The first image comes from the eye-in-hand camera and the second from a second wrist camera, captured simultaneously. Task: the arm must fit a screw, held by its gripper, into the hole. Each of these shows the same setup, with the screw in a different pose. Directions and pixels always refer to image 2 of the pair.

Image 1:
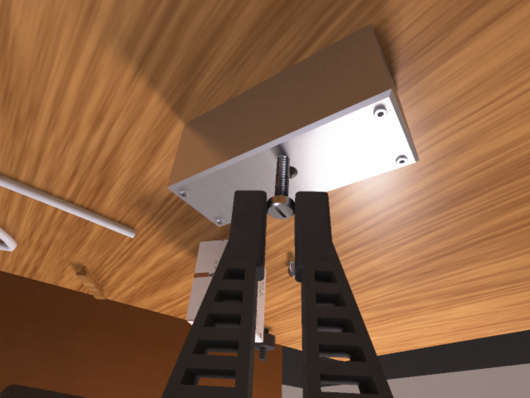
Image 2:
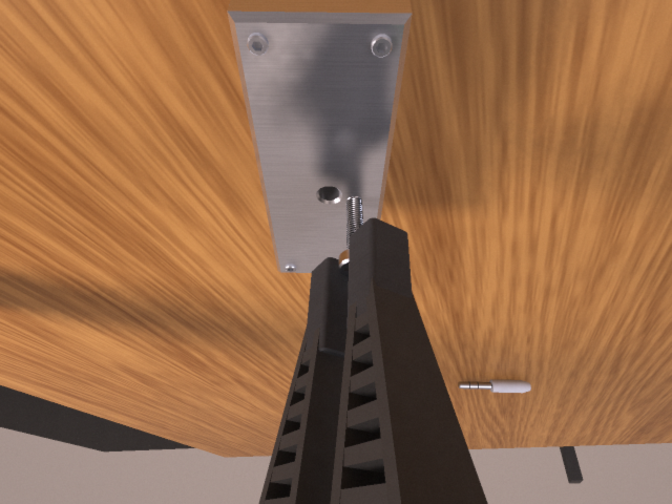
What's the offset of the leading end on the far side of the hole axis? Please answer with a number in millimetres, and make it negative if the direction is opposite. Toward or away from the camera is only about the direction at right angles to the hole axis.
2

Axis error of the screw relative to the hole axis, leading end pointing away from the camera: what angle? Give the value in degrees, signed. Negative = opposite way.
1.7

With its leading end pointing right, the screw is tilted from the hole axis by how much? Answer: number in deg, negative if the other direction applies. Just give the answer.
-0.9

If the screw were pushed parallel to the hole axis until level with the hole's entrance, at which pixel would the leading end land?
[354, 200]

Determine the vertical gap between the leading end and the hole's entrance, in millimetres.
0

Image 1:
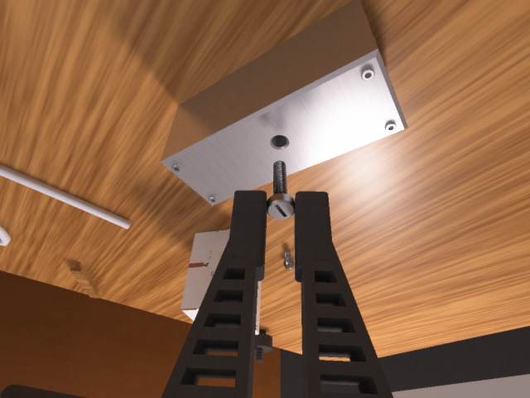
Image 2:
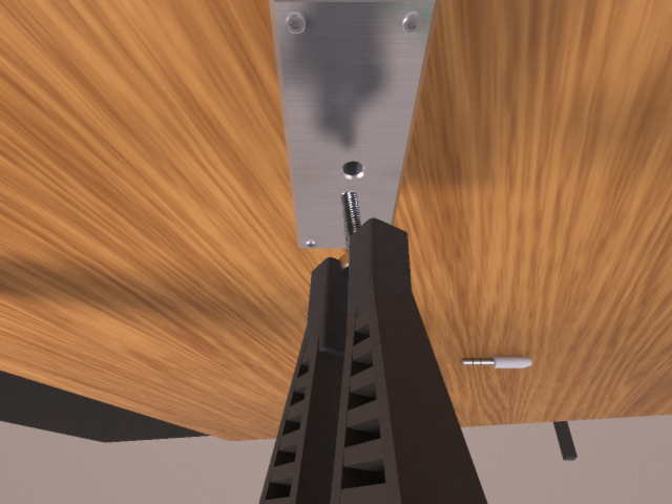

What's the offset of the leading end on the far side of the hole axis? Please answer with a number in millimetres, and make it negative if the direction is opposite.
-1

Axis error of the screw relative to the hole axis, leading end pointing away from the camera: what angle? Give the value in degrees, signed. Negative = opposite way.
-4.8

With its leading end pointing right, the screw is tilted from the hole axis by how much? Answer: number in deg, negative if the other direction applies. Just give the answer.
-4.8

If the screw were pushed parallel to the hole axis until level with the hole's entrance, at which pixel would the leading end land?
[347, 168]

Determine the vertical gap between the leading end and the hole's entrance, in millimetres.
11
